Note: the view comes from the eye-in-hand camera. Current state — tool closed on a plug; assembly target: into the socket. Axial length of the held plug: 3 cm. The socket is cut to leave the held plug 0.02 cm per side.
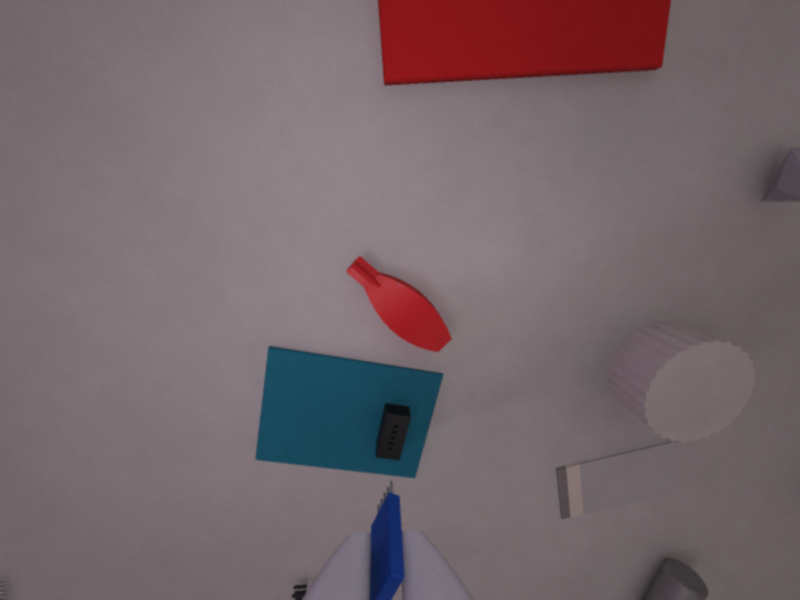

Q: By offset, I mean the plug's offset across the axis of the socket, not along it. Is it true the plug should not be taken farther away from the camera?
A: Yes
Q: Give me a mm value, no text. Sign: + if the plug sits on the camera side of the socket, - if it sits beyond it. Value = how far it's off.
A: -5.5
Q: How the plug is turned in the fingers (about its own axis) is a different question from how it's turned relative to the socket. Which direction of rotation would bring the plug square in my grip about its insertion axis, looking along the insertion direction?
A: Counterclockwise
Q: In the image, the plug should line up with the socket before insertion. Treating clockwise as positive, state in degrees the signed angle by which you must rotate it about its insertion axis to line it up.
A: -12.5°
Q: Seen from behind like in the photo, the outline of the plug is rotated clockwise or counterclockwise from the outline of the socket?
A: clockwise
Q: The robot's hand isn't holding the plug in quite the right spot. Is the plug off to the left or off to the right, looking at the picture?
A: It's off to the left.
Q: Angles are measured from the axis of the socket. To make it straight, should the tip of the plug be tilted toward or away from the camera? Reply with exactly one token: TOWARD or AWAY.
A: TOWARD
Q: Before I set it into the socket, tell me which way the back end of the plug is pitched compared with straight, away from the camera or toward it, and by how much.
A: Toward the camera by 2.1°
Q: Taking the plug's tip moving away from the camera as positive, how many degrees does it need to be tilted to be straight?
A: -2.1°
